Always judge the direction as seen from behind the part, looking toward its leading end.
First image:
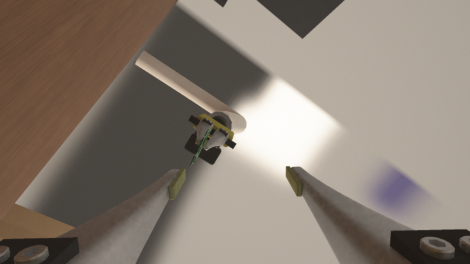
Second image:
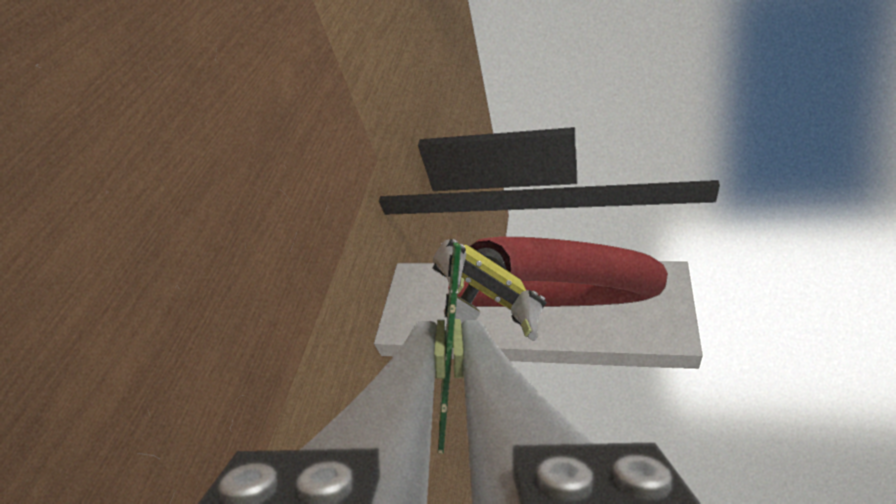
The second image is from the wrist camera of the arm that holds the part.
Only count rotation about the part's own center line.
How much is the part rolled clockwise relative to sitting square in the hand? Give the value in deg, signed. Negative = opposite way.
+6.2
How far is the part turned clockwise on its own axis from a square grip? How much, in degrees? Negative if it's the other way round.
+6.2
